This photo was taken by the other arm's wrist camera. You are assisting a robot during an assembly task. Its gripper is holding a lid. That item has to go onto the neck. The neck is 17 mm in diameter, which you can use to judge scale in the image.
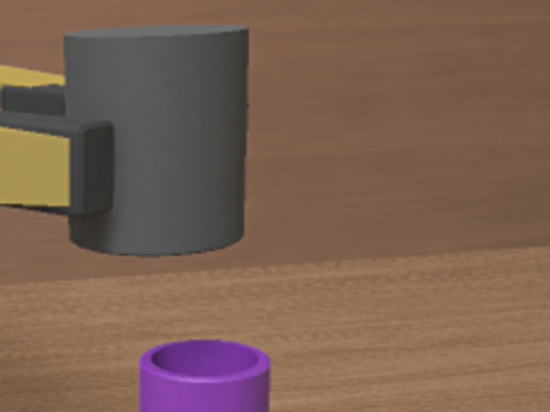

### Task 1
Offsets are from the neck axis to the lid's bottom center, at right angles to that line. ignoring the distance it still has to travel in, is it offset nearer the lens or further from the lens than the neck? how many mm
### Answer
further from the lens, 3 mm
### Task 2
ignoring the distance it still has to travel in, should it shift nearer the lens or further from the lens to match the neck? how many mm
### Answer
nearer the lens, 3 mm
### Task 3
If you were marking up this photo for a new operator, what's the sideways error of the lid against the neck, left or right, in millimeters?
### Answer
Left, 6 mm
